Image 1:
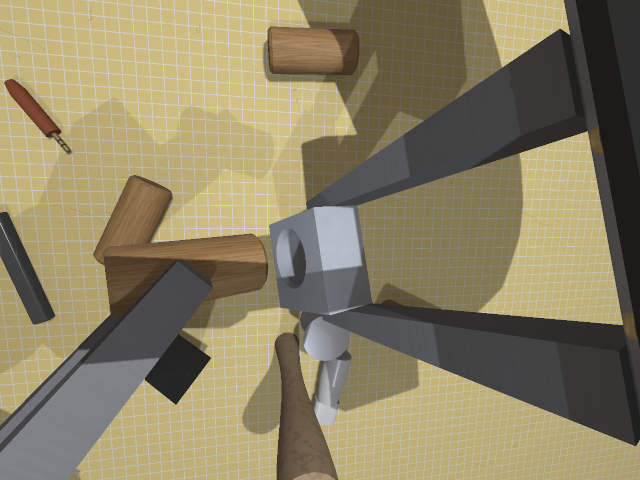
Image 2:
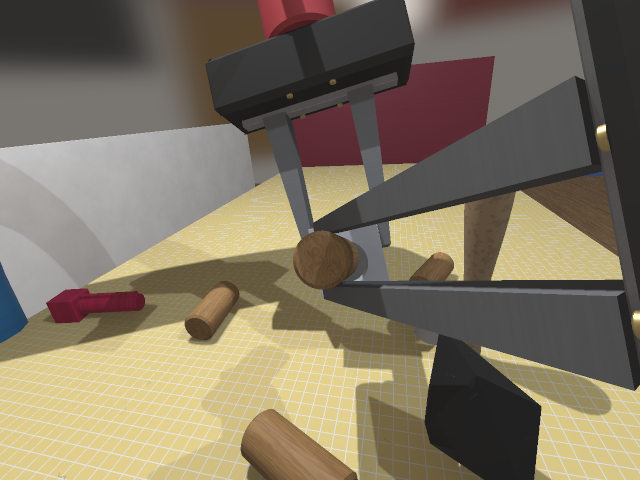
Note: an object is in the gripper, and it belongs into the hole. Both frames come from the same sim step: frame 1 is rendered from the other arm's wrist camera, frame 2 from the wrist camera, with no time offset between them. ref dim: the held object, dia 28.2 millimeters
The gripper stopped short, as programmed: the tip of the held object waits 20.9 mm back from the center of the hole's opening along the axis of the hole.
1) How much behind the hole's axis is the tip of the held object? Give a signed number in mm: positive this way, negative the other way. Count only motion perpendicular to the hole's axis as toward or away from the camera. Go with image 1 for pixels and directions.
-4.9
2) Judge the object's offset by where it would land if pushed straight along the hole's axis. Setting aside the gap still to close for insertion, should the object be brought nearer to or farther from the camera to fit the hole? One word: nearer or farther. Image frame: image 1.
farther
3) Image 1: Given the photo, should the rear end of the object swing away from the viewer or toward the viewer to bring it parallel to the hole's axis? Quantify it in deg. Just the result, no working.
Away, 1°
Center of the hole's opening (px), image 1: (290, 258)
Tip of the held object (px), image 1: (257, 261)
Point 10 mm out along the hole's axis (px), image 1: (273, 261)
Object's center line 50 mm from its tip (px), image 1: (142, 278)
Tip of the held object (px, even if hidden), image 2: (338, 258)
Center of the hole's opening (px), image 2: (345, 263)
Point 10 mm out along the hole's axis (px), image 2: (343, 264)
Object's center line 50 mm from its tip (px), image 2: (324, 259)
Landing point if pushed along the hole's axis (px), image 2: (342, 257)
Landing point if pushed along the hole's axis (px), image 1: (294, 256)
